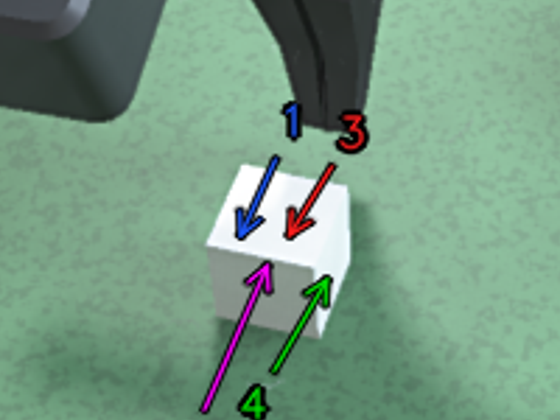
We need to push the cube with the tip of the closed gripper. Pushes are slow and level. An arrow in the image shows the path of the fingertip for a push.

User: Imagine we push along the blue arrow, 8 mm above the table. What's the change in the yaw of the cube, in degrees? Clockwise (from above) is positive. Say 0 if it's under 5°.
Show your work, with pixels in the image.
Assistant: The push goes from (275, 158) to (240, 235).
In the image, it goes mostly down.
The center of mass is at (281, 252). Projected to the push's height, it's at (282, 263).
The push's line passes left of the center of mass.
Pushing down, left of the center of mass, turns it counterclockwise.
Answer: -22
